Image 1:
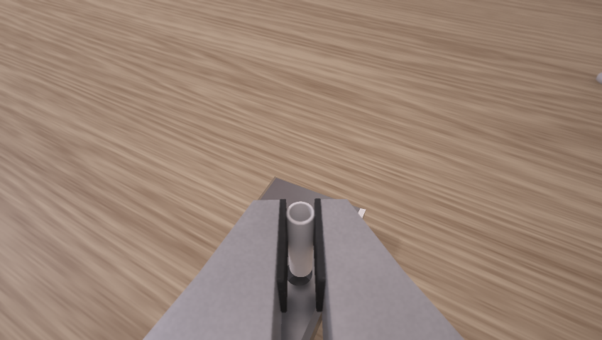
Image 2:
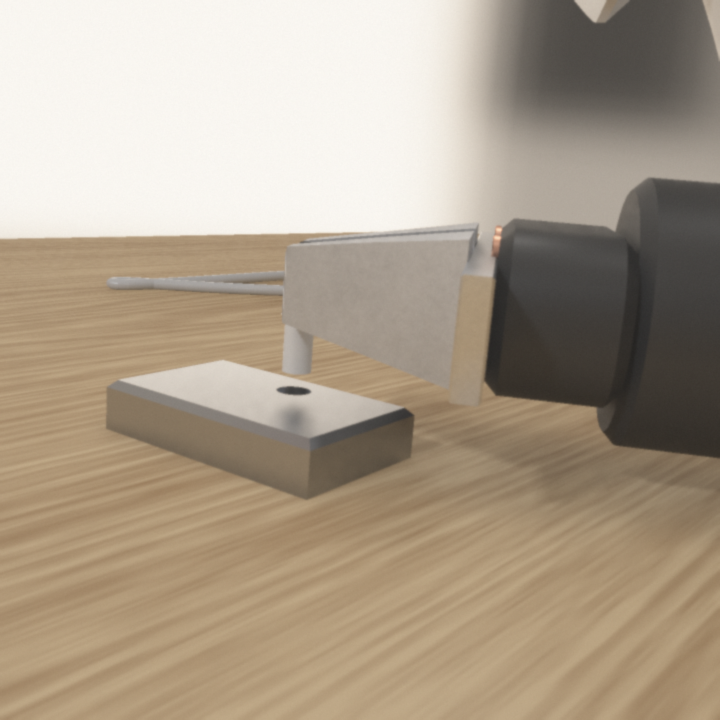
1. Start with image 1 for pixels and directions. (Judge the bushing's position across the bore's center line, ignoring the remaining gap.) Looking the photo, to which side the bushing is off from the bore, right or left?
Right
